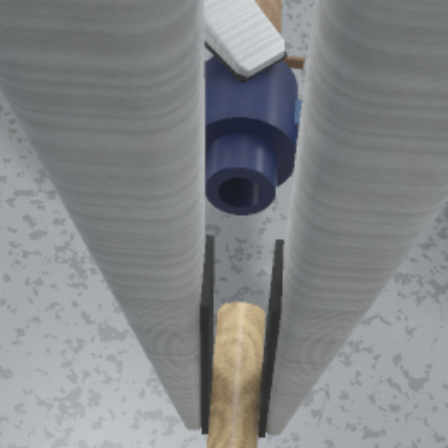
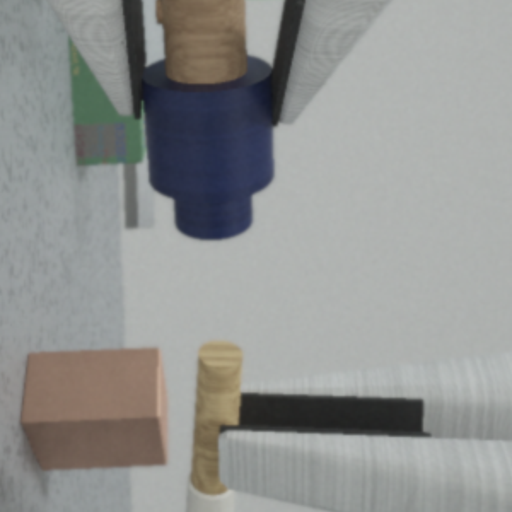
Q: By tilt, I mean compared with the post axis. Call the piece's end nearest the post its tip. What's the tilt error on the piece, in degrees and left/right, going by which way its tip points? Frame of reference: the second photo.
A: 6° right
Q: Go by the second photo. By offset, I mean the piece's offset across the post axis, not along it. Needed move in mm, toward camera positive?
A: -2.0 mm
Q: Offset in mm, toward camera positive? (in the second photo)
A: 2.0 mm
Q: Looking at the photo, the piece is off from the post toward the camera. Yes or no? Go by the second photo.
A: Yes
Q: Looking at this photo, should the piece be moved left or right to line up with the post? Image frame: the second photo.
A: It should be moved right.
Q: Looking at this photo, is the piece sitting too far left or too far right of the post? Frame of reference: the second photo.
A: It's sitting too far left.
